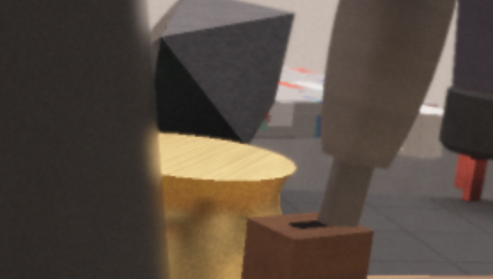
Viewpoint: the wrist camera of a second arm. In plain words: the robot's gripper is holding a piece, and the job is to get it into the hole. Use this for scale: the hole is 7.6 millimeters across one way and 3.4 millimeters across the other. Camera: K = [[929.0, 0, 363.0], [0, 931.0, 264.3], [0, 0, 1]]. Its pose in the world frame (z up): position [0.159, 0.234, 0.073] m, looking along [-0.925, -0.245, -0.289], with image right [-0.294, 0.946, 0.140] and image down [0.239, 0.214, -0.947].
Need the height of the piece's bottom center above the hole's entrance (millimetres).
1.7 mm
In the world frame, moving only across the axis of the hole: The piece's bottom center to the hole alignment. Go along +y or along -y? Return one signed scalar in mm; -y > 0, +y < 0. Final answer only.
4.7
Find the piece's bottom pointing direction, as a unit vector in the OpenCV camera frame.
[-0.26, 0.94, 0.23]
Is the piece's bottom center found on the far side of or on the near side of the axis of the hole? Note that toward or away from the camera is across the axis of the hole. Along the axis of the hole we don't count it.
near side
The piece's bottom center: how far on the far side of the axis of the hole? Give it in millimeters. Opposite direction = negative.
-4.0
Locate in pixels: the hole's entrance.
[311, 224]
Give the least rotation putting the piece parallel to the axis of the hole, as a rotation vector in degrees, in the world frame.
[6, 5, 0]
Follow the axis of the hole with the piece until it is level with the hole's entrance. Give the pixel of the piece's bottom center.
[336, 235]
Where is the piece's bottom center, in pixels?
[337, 223]
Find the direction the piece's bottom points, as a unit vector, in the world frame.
[0.09, -0.11, -0.99]
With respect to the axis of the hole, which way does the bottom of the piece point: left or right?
left
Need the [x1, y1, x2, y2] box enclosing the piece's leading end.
[317, 219, 357, 227]
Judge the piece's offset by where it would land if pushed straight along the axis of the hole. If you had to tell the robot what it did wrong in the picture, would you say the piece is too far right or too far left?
I'd say it's too far right.
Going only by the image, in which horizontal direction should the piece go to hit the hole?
Leftward
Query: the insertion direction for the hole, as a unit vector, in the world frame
[0.00, 0.00, -1.00]
